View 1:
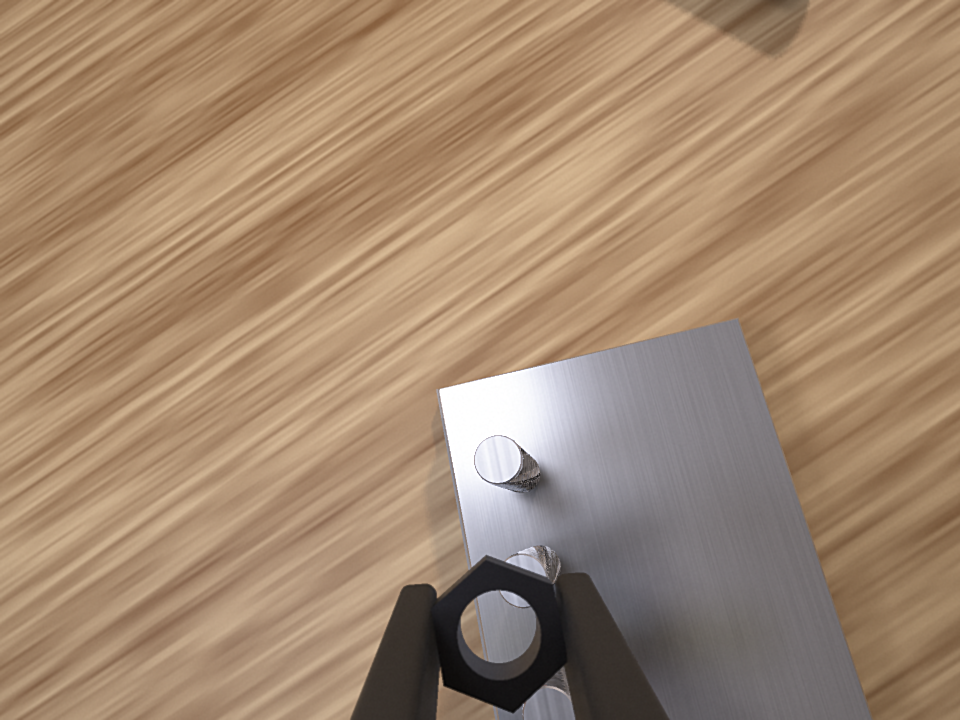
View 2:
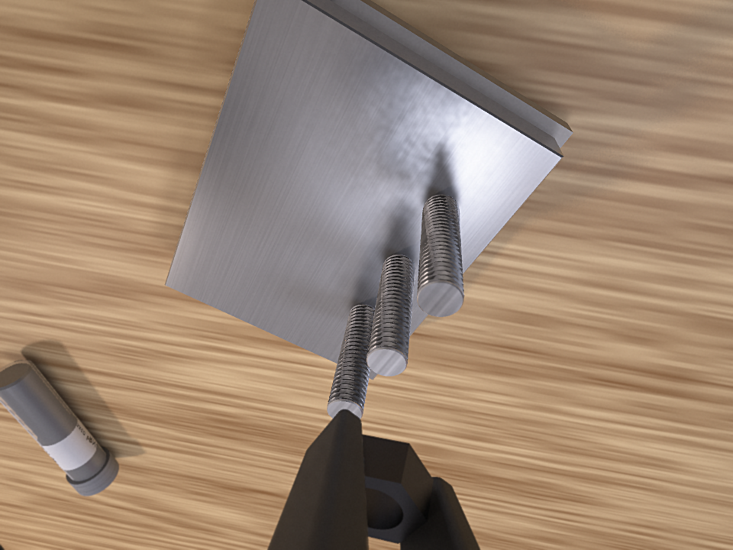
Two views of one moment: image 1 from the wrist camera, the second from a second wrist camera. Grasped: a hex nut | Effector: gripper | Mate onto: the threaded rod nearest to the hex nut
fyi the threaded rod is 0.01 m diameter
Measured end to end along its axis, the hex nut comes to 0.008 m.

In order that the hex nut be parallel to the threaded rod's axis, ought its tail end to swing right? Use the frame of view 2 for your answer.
yes

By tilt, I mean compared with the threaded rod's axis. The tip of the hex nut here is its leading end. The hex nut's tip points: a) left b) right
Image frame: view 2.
b

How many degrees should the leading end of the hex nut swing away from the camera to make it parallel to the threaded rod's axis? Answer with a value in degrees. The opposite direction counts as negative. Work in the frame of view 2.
-6.7

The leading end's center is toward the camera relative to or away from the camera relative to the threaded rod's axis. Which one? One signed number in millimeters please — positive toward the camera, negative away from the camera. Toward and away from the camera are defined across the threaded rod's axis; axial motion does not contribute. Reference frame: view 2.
2

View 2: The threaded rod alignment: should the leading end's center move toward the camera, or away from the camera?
away

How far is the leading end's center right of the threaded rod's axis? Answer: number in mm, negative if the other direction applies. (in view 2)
2

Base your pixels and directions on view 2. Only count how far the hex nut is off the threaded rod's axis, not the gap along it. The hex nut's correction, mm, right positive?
-2 mm
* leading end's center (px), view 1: (498, 622)
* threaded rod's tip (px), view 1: (522, 580)
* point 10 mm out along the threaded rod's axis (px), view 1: (515, 586)
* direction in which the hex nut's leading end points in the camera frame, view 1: [0.02, 0.23, 0.97]
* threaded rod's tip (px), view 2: (386, 363)
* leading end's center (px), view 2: (383, 467)
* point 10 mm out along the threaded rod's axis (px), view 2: (382, 397)
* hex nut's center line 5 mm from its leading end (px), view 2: (377, 491)
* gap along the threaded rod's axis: 28 mm
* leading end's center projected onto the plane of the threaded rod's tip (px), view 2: (395, 356)
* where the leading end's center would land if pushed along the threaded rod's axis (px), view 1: (522, 598)
